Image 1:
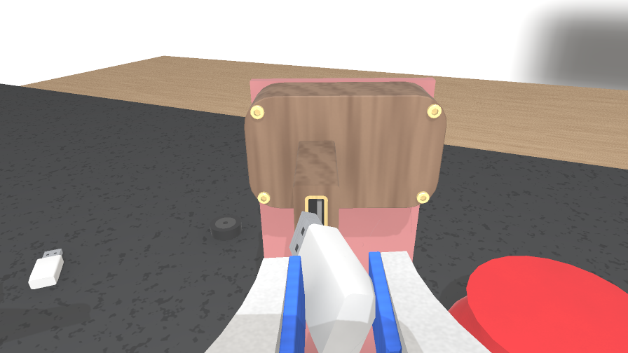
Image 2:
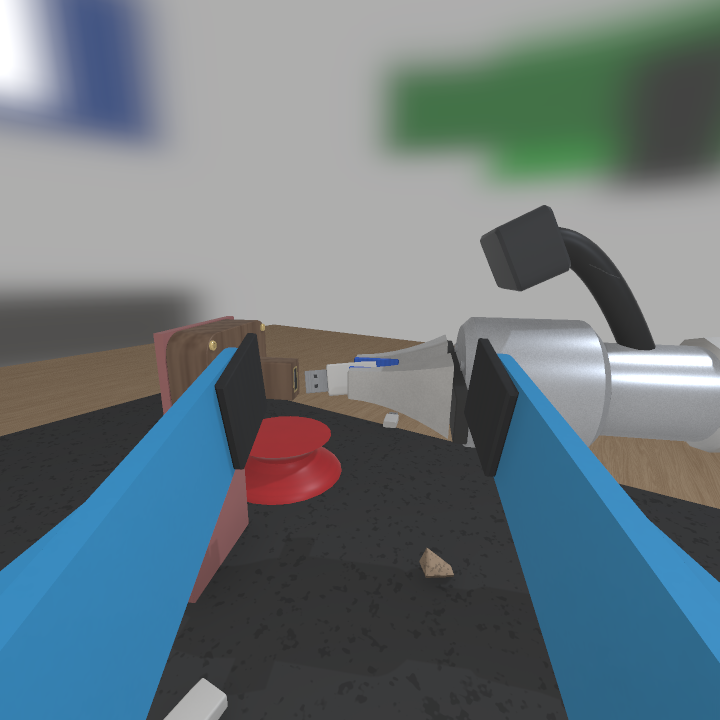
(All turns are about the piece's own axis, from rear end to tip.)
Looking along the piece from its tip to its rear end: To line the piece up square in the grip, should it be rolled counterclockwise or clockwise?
Clockwise
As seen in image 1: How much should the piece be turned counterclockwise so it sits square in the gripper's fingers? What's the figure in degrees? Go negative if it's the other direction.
24
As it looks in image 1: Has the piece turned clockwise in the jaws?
Yes
